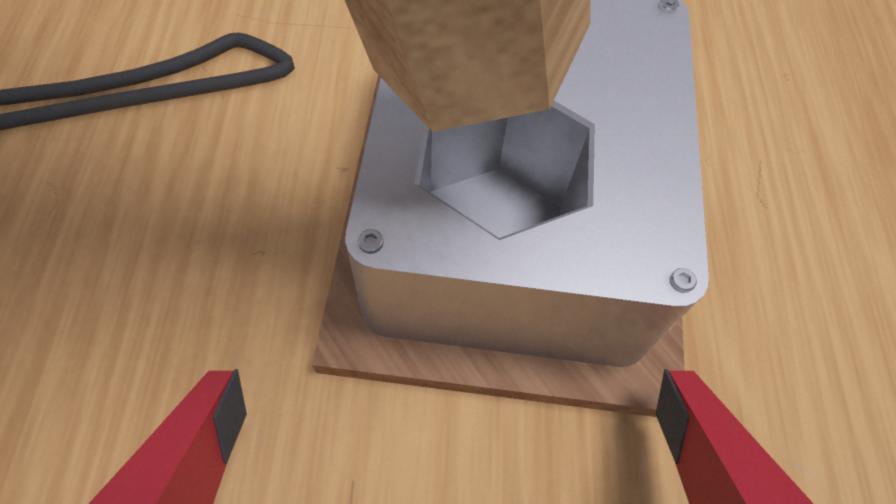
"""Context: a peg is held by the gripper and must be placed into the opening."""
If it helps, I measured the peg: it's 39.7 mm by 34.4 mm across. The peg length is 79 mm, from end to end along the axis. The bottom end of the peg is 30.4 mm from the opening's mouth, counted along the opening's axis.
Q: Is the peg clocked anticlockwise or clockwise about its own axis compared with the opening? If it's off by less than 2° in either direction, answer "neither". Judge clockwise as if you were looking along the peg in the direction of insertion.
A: clockwise
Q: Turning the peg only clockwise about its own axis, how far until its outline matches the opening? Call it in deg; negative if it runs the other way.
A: -18
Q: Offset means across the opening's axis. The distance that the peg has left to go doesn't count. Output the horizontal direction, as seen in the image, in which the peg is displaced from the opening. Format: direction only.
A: left
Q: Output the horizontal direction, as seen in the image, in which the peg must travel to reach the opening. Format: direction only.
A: right
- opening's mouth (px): [507, 153]
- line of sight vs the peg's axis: 46°
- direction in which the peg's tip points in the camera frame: [0.19, 0.46, 0.87]
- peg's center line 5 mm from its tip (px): [475, 25]
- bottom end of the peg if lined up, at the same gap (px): [527, 52]
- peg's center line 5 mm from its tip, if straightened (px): [481, 25]
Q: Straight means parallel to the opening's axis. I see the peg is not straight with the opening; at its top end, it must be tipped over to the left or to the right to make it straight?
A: It must be tipped to the right.
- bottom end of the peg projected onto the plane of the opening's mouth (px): [468, 148]
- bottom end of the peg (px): [479, 47]
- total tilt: 13°
